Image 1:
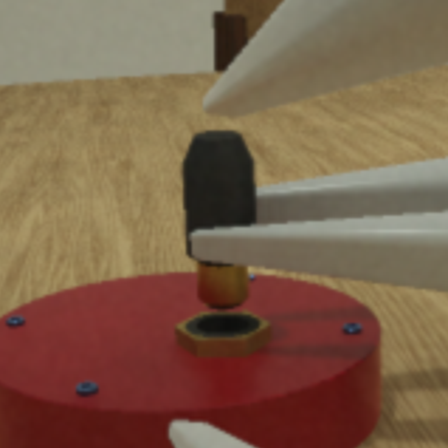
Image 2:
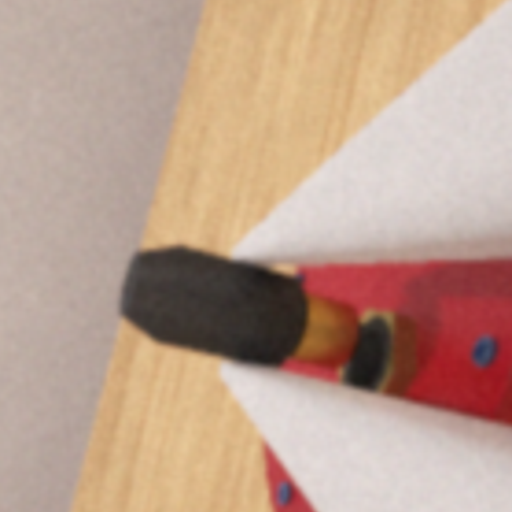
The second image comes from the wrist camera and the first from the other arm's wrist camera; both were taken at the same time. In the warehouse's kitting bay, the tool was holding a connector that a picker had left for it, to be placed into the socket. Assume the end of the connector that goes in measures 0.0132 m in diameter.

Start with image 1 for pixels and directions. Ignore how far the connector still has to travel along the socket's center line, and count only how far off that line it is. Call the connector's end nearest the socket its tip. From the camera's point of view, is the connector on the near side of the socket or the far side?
The far side.

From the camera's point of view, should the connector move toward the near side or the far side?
Toward the near side.
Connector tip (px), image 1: (223, 303)
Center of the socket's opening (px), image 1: (222, 324)
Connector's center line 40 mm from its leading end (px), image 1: (217, 149)
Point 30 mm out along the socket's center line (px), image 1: (218, 208)
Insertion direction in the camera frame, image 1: [0.02, 0.96, 0.29]
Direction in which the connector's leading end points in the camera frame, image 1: [0.02, 0.94, 0.34]
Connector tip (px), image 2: (350, 339)
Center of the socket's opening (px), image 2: (365, 363)
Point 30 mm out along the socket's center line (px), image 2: (222, 320)
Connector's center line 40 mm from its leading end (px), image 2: (149, 288)
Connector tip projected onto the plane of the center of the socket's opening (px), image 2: (371, 345)
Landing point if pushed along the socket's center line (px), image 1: (224, 320)
